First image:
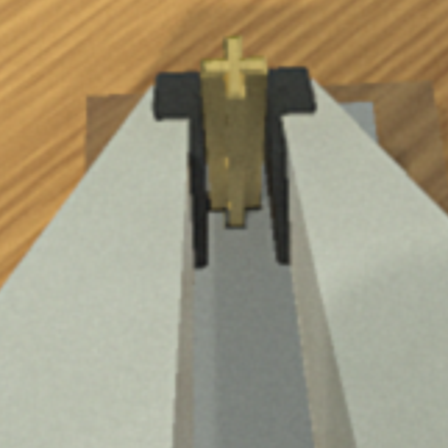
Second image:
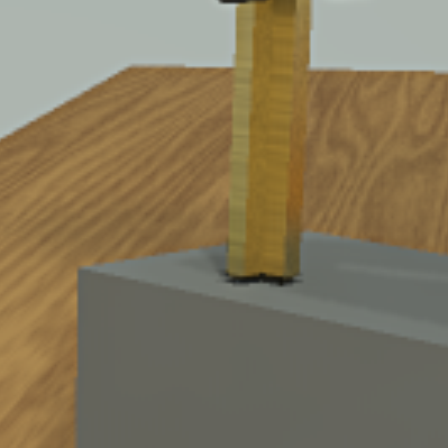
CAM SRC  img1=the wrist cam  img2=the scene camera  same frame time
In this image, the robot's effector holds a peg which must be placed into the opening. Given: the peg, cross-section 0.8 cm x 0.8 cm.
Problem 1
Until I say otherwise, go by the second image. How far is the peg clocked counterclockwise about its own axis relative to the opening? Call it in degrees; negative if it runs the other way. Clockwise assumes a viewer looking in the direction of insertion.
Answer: 0

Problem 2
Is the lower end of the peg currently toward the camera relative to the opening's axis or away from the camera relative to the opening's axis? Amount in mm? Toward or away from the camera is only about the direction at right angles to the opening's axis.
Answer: 0 mm

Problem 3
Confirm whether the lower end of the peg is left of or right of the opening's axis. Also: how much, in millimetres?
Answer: 0 mm
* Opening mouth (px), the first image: [234, 199]
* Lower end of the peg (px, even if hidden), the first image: [235, 201]
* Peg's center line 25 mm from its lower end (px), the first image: [234, 153]
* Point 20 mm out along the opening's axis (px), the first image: [233, 162]
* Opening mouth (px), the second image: [259, 276]
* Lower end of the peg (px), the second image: [262, 275]
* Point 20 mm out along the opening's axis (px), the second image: [267, 80]
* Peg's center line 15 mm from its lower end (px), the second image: [268, 129]
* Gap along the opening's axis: 0 mm
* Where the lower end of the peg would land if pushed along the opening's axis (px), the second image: [262, 277]
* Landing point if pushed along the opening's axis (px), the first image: [235, 201]
